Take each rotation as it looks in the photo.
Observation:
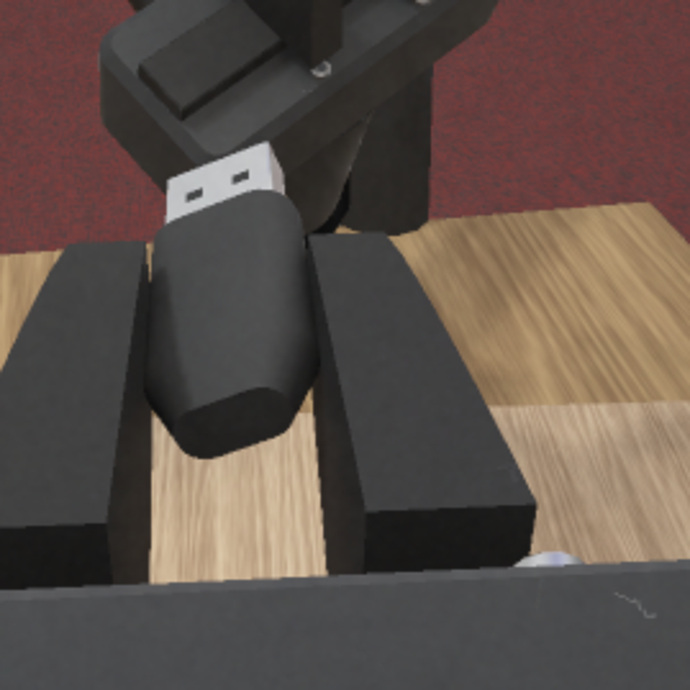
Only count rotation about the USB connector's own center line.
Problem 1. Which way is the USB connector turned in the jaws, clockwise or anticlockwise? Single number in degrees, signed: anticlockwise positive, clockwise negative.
22
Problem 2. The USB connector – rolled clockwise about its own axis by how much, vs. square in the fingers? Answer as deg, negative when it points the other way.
-22
